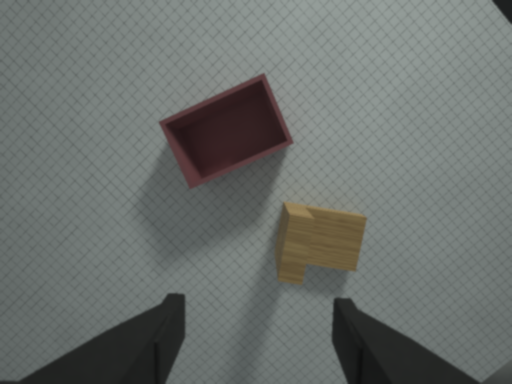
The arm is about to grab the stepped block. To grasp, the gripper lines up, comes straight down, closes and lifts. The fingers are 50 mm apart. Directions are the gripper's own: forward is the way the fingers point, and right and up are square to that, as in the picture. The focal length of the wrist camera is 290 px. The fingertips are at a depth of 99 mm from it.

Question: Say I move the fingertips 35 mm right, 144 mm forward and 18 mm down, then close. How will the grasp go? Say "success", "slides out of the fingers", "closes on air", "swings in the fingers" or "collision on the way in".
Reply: success

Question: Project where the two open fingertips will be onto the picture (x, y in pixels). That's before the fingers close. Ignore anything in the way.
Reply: (272, 245) and (331, 246)

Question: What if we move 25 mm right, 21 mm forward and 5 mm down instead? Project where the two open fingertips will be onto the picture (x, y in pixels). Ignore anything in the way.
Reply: (259, 301) and (380, 304)

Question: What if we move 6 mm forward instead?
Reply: (188, 307) and (327, 311)

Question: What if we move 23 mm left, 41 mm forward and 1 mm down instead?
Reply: (160, 270) and (263, 273)

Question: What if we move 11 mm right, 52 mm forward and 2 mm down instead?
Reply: (232, 266) and (328, 268)

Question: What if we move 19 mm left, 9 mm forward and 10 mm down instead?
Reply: (143, 326) and (274, 330)

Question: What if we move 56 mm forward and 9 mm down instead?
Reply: (213, 275) and (306, 277)

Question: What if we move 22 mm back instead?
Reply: (164, 360) and (352, 366)
